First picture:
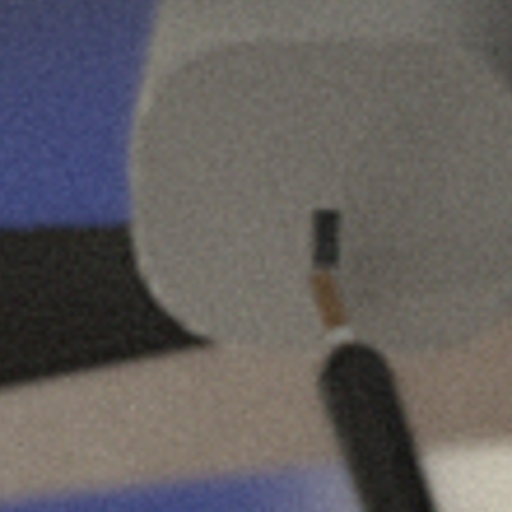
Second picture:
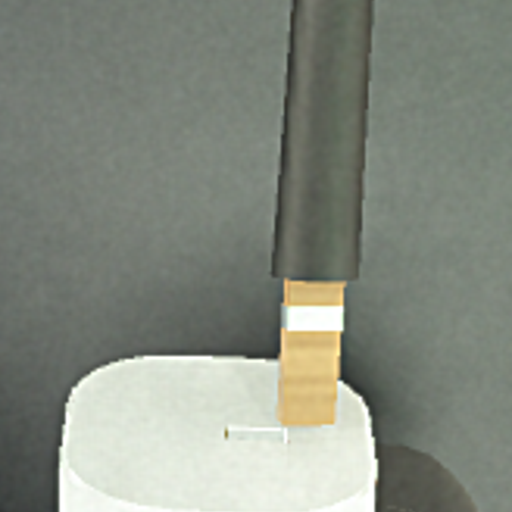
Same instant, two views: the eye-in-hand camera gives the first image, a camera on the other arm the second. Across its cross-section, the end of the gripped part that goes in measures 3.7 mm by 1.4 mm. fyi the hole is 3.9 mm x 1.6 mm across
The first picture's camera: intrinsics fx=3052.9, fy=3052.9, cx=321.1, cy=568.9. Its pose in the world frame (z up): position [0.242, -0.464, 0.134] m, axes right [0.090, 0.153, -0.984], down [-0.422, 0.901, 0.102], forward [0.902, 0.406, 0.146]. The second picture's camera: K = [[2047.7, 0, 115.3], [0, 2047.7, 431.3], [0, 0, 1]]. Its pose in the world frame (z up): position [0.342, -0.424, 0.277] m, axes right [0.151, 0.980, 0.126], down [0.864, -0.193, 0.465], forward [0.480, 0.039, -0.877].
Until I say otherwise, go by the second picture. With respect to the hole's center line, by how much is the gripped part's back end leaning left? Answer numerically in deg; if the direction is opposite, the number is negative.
+1

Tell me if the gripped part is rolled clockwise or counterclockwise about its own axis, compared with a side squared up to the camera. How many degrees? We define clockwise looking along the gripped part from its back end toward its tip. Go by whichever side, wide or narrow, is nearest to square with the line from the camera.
counterclockwise, 18°

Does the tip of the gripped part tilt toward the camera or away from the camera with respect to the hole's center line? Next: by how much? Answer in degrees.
toward, 13°

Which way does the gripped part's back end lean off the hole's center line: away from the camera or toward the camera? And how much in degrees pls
away, 13°

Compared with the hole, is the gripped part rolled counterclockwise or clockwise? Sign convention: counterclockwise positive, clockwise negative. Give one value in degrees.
+14
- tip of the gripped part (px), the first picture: (326, 297)
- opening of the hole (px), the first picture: (327, 240)
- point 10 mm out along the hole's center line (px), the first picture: (317, 330)
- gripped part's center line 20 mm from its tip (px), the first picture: (391, 487)
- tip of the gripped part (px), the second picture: (305, 423)
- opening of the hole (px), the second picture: (256, 433)
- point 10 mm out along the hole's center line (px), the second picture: (266, 296)
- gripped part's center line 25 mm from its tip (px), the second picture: (330, 42)
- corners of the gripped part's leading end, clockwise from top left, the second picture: (276, 420), (328, 420), (334, 425), (281, 426)
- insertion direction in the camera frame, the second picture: [-0.03, 0.89, 0.46]
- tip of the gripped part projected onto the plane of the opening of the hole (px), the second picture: (304, 436)
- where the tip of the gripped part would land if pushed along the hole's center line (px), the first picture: (327, 288)

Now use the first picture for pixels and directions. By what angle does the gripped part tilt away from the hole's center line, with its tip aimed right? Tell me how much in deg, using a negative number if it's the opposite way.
-13
